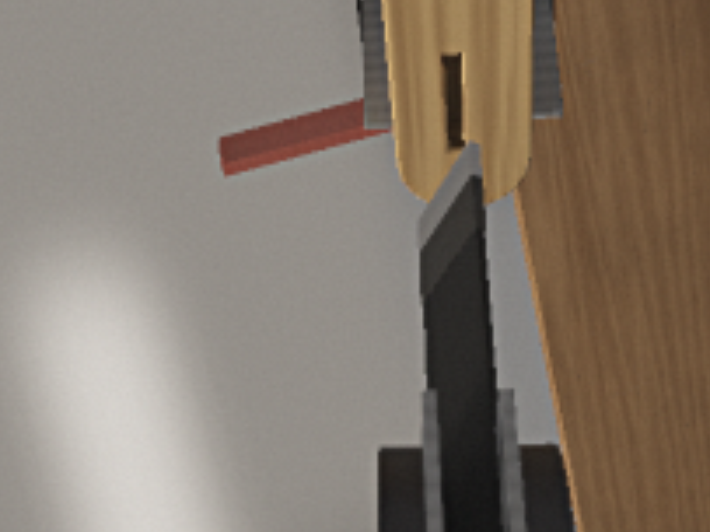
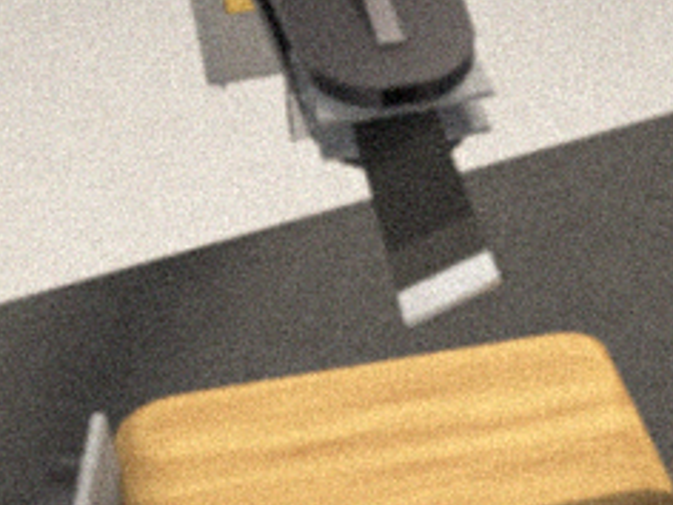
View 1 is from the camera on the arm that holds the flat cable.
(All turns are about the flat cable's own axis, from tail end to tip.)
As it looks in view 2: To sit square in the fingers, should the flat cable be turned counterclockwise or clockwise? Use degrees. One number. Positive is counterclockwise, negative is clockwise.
-24.4

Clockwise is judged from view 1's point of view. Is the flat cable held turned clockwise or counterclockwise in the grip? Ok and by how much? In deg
clockwise, 24.4°

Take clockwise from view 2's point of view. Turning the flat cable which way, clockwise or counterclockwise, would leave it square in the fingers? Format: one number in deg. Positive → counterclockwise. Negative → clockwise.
-24.4
